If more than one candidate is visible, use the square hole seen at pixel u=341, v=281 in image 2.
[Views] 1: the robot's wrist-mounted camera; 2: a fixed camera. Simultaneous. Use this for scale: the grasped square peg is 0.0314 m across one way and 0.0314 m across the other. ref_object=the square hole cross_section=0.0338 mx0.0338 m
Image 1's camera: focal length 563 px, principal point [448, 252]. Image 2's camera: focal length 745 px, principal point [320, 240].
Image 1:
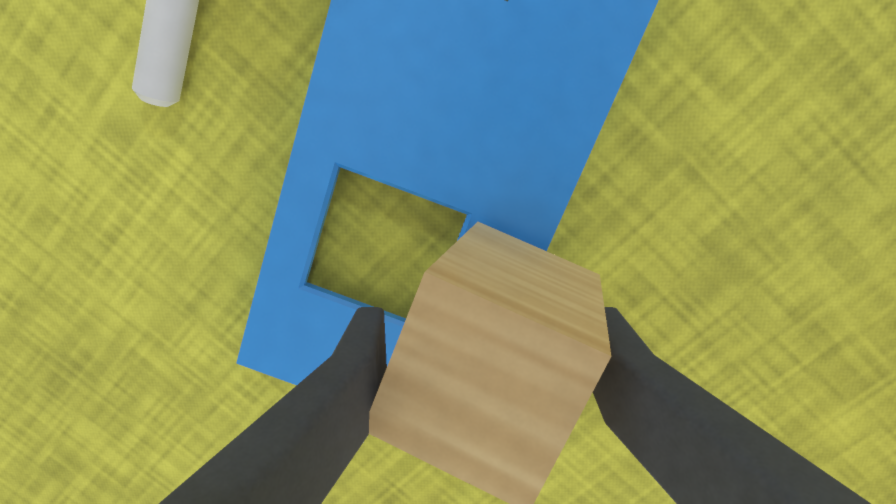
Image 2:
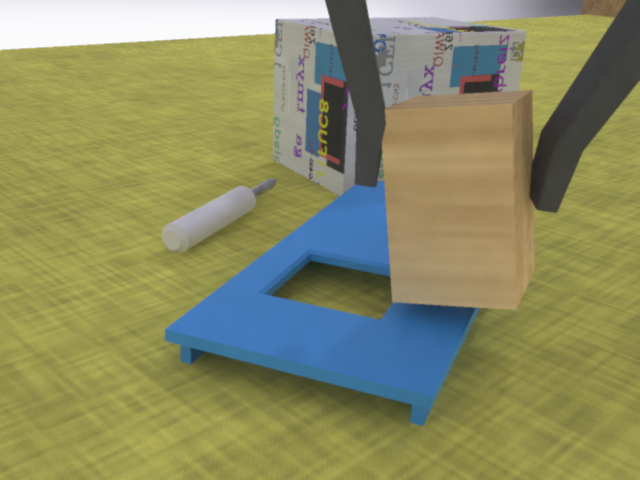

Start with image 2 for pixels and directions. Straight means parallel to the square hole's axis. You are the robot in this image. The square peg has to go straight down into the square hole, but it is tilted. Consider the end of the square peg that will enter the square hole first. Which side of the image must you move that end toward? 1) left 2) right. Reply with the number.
1
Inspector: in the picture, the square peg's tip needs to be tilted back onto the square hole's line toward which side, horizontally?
Left
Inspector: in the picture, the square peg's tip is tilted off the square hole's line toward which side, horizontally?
Right
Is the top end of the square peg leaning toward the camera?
No
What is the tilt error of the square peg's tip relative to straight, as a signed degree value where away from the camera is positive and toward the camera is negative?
-5°
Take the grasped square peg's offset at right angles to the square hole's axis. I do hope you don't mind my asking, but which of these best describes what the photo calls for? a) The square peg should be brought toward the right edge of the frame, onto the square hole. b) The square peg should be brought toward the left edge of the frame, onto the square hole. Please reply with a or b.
b
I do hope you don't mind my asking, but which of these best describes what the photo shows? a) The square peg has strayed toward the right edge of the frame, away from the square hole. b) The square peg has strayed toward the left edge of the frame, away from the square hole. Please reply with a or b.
a
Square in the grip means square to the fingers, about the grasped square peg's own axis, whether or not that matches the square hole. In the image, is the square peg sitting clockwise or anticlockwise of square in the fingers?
clockwise
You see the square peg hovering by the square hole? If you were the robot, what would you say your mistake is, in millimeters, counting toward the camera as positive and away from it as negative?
+7 mm
